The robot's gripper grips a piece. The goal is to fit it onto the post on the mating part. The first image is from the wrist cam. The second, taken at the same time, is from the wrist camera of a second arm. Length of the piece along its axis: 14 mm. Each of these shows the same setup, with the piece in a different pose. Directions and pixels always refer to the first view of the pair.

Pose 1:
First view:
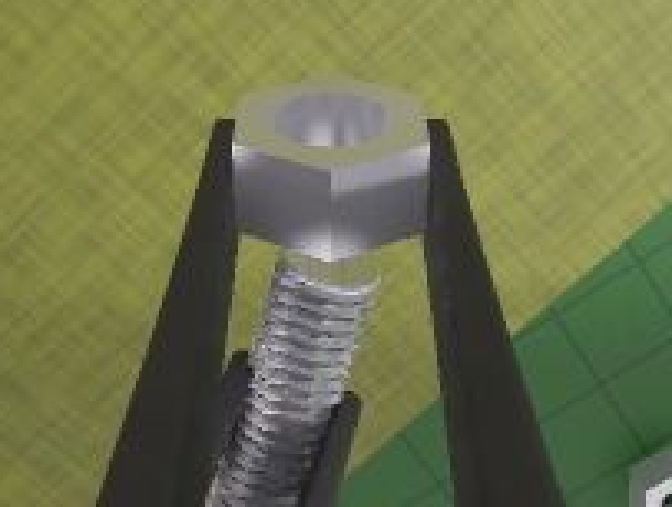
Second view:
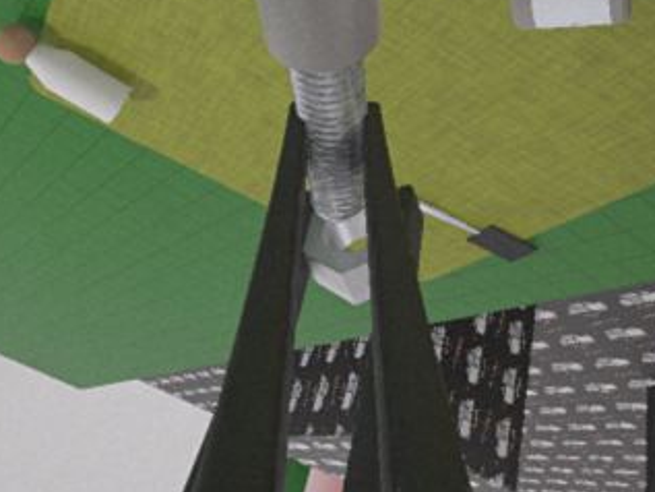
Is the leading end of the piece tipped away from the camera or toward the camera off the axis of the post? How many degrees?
Away, 9 degrees
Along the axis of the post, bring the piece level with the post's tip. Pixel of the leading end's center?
[313, 265]

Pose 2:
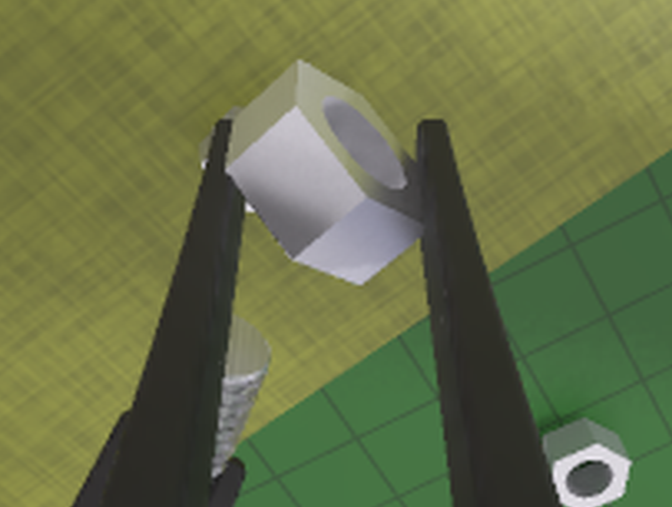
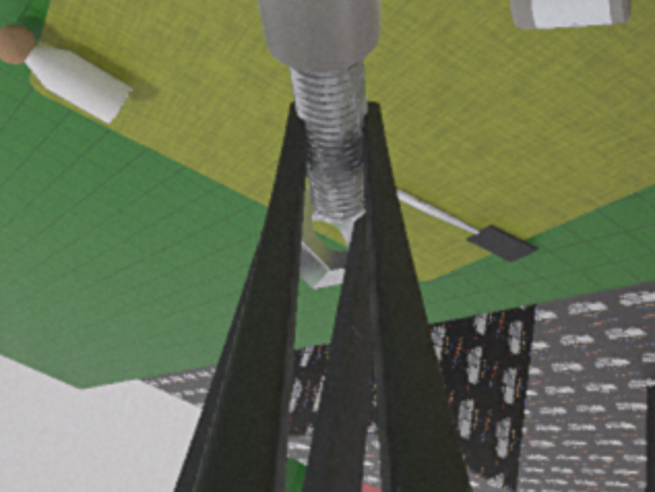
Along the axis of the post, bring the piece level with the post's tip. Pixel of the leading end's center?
[245, 324]
